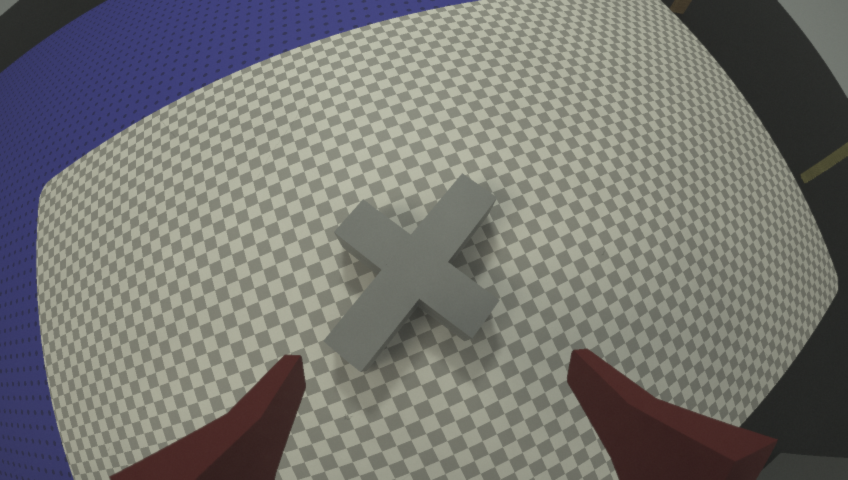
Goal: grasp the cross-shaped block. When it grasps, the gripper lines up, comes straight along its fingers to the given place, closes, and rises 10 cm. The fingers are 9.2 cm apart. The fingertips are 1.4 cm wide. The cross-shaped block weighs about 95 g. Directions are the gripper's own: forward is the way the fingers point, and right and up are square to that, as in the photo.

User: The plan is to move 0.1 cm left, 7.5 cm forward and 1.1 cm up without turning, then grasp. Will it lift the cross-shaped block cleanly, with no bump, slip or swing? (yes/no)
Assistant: yes
